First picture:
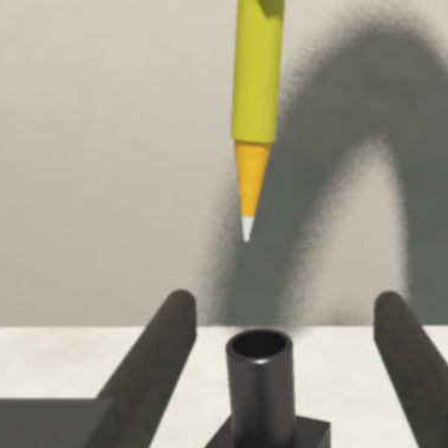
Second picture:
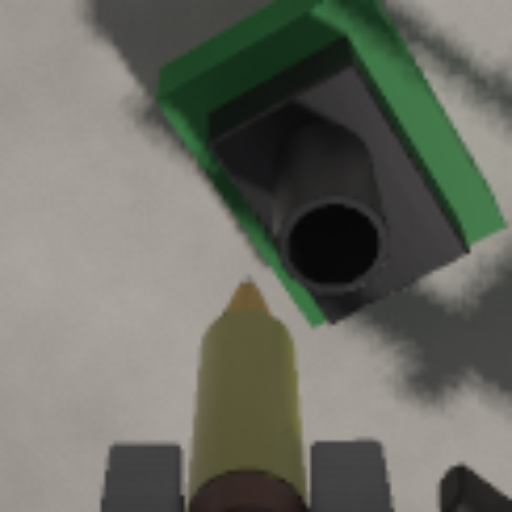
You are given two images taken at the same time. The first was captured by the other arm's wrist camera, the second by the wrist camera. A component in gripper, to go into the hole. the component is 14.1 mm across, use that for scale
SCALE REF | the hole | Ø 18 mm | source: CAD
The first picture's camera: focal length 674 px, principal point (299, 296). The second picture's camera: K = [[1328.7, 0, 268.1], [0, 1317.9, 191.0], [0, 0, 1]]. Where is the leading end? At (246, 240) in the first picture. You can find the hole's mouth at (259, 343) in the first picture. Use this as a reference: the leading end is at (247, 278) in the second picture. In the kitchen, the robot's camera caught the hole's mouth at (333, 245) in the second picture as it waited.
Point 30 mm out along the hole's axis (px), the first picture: (254, 258)
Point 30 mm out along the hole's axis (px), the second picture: (344, 322)
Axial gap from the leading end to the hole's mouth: 29 mm
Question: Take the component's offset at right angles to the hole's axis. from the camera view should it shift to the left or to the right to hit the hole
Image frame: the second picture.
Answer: to the right
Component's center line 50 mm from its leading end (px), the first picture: (256, 82)
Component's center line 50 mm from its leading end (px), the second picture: (247, 401)
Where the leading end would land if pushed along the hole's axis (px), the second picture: (246, 207)
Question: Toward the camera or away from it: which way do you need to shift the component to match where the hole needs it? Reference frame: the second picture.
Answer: Away
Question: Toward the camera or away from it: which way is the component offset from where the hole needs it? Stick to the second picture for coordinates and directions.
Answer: Toward
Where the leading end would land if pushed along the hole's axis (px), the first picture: (251, 317)
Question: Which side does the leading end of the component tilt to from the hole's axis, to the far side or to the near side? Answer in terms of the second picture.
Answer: Far side
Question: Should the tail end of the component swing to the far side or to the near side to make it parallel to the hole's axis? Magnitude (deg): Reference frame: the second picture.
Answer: Far side, 8°
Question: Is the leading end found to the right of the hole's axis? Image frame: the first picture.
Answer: No
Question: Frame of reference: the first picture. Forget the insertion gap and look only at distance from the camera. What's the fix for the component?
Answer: Move it toward the camera.
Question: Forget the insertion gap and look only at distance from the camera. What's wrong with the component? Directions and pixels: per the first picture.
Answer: Too far from the camera.
